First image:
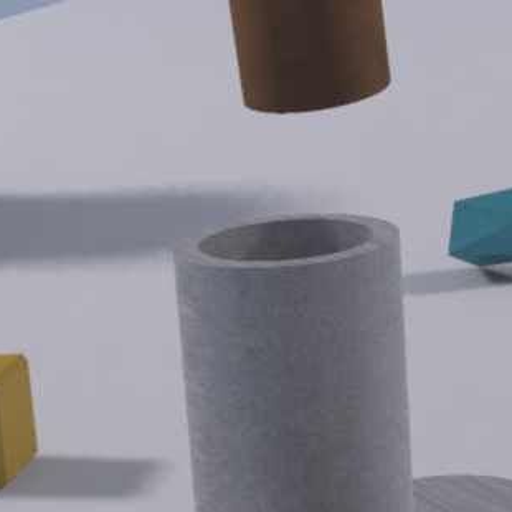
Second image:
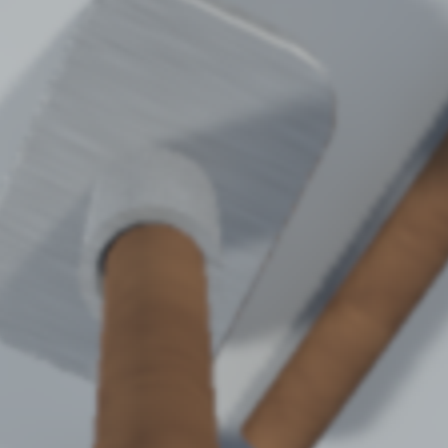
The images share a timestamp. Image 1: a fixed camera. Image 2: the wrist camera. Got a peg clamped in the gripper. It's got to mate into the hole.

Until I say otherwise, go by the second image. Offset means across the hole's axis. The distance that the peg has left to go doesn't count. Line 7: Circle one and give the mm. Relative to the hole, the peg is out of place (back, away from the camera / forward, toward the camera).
Forward, toward the camera, 5 mm
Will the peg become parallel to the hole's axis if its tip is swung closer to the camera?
No
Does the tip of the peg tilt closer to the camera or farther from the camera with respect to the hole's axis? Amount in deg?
7 deg closer
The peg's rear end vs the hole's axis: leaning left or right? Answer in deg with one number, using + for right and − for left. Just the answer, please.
+1
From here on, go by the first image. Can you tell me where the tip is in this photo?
(316, 90)
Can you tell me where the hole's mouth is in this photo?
(285, 239)
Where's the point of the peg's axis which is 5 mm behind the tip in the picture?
(309, 37)
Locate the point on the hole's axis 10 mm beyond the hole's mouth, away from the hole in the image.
(277, 131)
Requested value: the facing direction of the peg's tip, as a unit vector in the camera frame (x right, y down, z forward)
[0.17, 0.90, 0.41]
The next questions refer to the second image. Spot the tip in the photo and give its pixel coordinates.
(155, 270)
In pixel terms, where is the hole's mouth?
(151, 275)
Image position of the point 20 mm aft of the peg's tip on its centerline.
(155, 339)
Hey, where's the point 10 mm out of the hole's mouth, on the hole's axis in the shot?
(150, 298)
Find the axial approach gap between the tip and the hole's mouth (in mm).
13
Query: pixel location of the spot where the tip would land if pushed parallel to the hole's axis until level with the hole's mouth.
(156, 242)
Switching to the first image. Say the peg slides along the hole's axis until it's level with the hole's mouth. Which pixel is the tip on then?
(325, 227)
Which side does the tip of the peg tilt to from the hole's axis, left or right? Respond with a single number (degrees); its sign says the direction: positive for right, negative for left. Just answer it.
+4
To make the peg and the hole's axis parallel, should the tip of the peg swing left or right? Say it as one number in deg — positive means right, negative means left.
-4
